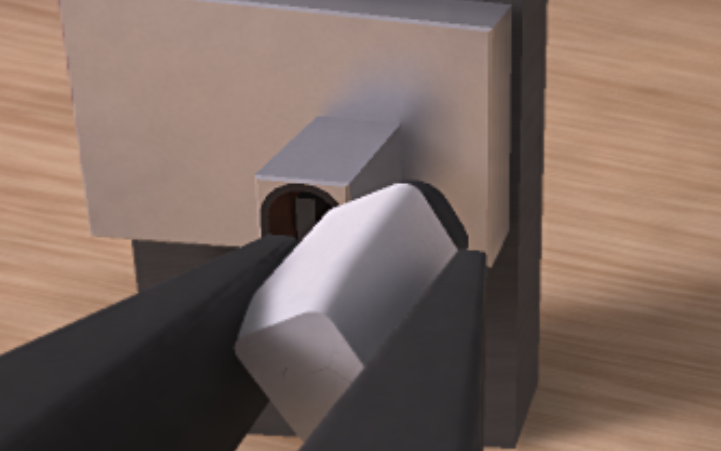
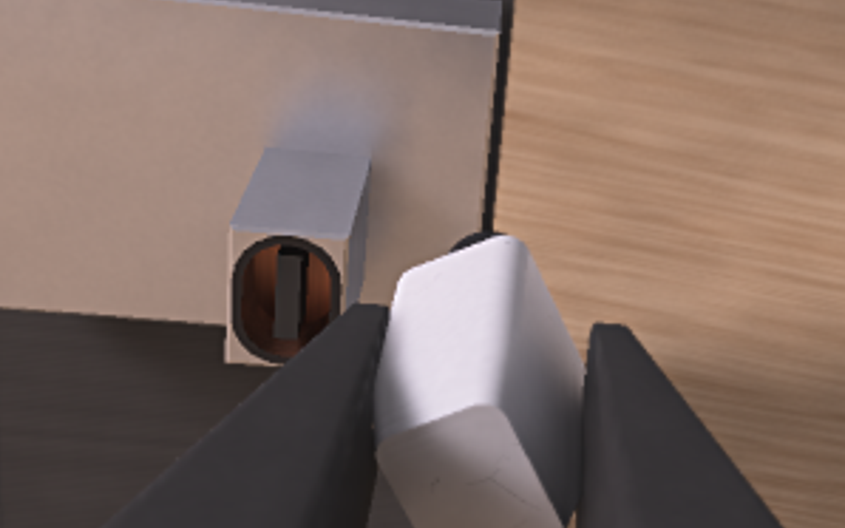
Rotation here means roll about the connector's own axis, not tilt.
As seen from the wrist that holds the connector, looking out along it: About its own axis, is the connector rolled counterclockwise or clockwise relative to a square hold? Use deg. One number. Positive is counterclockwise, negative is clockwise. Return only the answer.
+29
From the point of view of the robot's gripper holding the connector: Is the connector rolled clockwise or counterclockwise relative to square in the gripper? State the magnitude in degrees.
counterclockwise, 29°
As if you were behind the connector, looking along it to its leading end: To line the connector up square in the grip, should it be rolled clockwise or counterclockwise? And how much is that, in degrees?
clockwise, 29°
